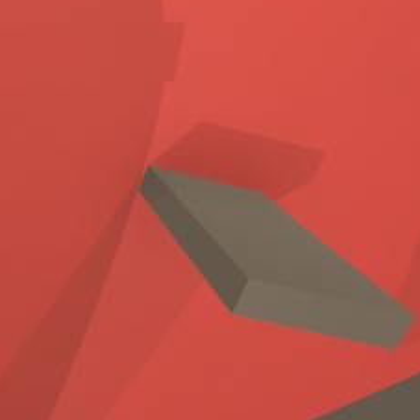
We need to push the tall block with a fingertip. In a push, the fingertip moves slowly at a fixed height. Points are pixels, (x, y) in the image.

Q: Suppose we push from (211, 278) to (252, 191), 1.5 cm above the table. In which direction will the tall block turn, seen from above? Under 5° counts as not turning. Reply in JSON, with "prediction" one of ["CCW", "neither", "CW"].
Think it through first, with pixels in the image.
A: In the image, it goes mostly up.
The center of mass is at (249, 240). Projected to the push's height, it's at (210, 202).
The push's line passes right of the center of mass.
Pushing up, right of the center of mass, turns it counterclockwise.
Answer: {"prediction": "CCW"}
